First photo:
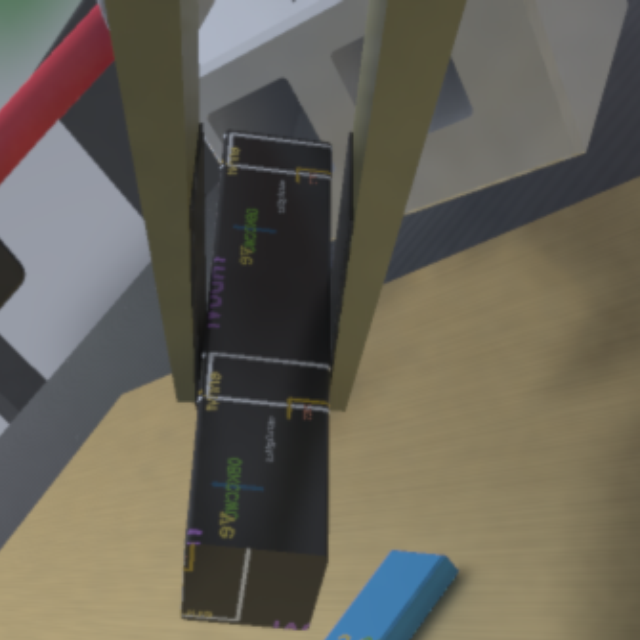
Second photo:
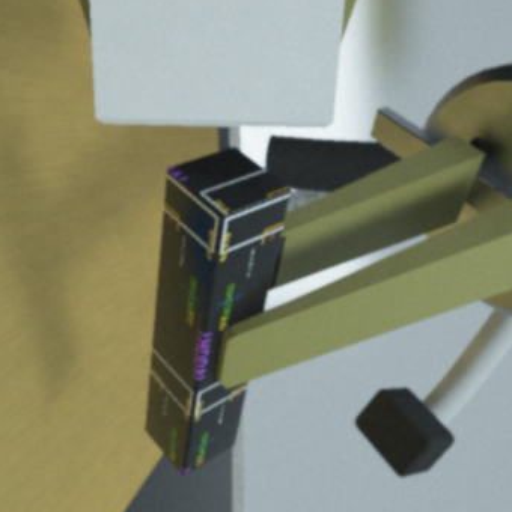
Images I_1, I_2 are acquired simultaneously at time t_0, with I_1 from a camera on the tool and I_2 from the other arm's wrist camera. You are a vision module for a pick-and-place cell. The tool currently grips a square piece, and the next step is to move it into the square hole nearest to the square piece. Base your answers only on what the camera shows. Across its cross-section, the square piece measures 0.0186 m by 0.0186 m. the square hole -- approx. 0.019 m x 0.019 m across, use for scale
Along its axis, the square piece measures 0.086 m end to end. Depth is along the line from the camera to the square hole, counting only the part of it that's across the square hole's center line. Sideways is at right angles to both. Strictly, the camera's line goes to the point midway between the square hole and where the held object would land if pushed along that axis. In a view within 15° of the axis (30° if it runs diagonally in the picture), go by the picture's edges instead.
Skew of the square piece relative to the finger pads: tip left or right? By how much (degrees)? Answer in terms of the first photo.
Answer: 0 deg
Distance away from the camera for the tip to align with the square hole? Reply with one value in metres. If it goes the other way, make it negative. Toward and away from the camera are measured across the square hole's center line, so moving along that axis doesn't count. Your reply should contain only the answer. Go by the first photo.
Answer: 0.0051
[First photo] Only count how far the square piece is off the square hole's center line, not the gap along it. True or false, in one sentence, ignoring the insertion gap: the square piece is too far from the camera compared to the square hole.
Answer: False, it is not too far from the camera.
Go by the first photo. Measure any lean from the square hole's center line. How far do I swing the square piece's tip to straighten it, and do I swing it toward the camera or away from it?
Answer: 10°, toward the camera
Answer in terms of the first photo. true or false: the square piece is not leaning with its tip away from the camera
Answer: false
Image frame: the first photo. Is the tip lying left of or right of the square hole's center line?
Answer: Right
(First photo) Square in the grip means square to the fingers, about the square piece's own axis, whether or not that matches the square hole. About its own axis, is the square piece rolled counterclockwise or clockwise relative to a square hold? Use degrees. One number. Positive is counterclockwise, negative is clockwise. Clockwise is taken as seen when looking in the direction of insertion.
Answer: -4
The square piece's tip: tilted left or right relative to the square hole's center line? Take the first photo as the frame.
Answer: Left
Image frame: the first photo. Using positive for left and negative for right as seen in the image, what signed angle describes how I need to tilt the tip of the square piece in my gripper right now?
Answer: -13°
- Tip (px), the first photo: (272, 187)
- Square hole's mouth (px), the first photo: (271, 143)
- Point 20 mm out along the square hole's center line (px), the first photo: (236, 215)
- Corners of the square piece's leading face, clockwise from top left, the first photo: (224, 128), (333, 142), (316, 239), (217, 227)
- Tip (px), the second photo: (229, 179)
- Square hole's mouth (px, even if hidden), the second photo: (232, 110)
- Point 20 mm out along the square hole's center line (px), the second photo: (229, 212)
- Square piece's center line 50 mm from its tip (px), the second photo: (203, 348)
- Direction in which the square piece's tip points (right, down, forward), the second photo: [0.12, -0.75, -0.64]
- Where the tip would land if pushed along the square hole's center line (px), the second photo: (231, 103)
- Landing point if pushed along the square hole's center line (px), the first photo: (298, 132)
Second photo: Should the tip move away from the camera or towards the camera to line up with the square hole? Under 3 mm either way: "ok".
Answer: Towards
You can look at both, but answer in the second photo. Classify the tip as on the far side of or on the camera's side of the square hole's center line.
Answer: Far side
